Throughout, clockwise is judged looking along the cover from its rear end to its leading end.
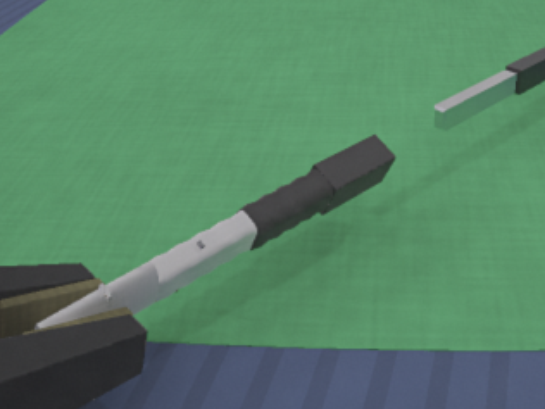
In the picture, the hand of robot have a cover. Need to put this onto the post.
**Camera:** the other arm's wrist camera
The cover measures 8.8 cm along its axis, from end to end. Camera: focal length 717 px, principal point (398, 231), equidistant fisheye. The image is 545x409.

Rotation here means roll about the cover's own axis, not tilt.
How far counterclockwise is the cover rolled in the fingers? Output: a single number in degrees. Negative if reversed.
-24
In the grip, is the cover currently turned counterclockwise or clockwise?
Clockwise
